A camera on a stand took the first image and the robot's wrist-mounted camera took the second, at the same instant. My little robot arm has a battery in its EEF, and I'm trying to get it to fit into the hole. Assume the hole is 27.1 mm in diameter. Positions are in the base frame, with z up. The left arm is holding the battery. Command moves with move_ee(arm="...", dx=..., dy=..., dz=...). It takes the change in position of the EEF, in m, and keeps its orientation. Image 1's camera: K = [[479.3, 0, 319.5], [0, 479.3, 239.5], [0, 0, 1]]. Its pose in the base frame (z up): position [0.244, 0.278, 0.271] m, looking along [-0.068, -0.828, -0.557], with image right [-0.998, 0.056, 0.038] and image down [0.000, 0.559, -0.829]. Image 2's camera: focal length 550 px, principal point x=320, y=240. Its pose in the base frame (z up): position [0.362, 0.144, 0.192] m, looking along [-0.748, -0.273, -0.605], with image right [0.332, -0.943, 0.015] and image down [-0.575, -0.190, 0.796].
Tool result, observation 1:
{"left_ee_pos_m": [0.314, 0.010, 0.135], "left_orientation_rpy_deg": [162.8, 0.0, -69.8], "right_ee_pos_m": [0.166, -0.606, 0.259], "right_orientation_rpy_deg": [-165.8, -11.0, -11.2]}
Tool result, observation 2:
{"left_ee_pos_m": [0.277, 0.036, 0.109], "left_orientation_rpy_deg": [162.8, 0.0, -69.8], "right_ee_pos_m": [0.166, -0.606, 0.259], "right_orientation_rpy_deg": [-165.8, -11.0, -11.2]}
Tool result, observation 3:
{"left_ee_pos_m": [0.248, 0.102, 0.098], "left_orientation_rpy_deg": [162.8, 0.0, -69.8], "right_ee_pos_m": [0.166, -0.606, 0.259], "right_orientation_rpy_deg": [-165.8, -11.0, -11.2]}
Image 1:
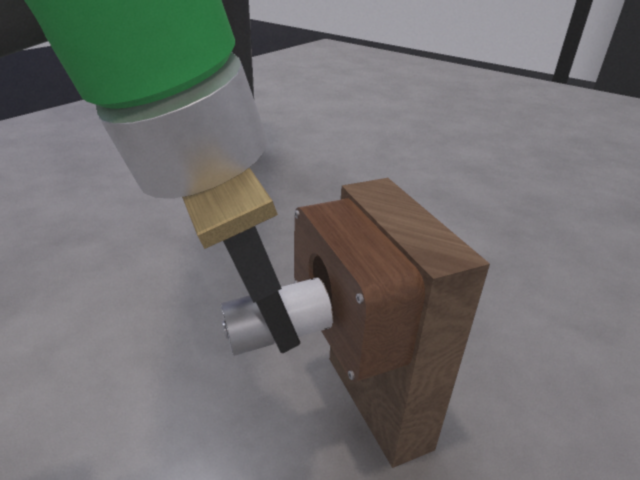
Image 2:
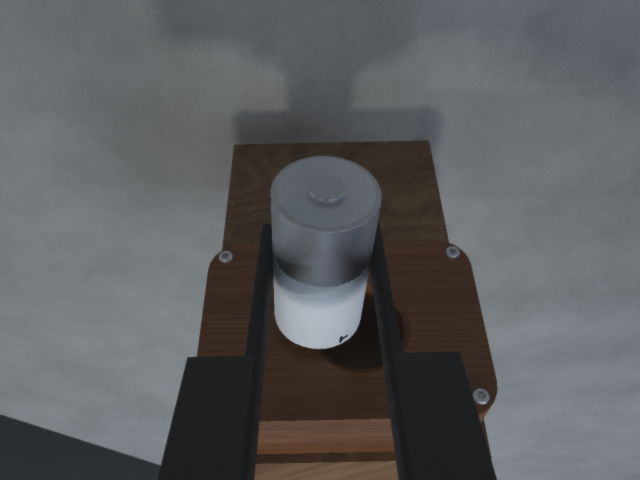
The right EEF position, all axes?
[0.166, -0.606, 0.259]
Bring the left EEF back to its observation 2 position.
move_ee(arm="left", dx=0.029, dy=-0.066, dz=0.011)
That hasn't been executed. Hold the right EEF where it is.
move_ee(arm="right", dx=0.000, dy=0.000, dz=0.000)
